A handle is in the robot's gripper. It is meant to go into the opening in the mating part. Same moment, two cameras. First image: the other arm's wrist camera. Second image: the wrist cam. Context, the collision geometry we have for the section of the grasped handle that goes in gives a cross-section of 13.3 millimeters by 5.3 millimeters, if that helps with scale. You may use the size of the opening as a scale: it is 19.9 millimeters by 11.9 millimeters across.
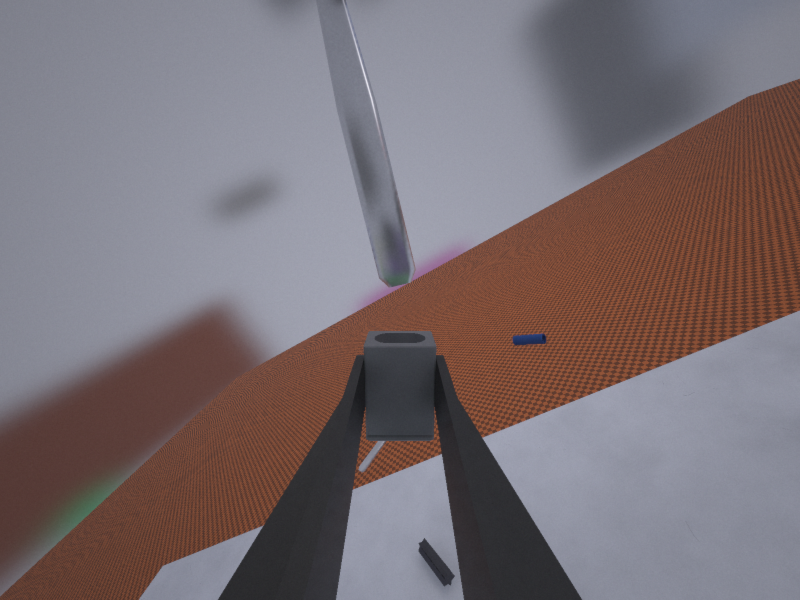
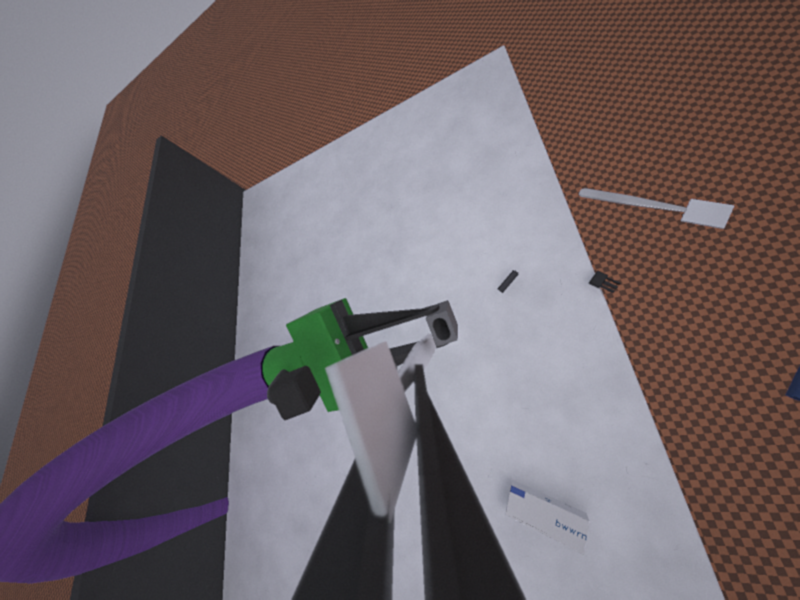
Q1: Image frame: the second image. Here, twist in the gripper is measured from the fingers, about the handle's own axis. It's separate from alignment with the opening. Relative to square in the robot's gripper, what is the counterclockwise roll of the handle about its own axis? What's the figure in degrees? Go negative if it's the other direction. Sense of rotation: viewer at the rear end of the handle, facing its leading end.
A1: 20
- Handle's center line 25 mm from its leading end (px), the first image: (382, 214)
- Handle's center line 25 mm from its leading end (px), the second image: (427, 346)
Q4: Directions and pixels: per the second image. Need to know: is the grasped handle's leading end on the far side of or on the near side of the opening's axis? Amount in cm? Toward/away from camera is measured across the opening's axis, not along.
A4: 0.4 cm to the far side
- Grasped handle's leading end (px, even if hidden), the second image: (431, 341)
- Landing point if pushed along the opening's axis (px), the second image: (433, 331)
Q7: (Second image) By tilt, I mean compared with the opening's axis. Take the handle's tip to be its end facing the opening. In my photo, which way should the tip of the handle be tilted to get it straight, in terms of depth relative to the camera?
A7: Toward the camera
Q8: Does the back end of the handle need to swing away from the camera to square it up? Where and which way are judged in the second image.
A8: Yes
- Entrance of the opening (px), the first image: (399, 337)
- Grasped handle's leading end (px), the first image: (400, 284)
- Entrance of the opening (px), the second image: (441, 329)
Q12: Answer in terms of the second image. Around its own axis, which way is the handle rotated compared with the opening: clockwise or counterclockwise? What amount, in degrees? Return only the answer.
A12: 1 deg counterclockwise
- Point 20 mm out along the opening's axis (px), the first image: (399, 287)
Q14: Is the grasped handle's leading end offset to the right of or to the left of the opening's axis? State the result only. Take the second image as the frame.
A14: Left
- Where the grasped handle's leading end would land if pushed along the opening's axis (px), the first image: (400, 343)
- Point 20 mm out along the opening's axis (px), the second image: (439, 338)
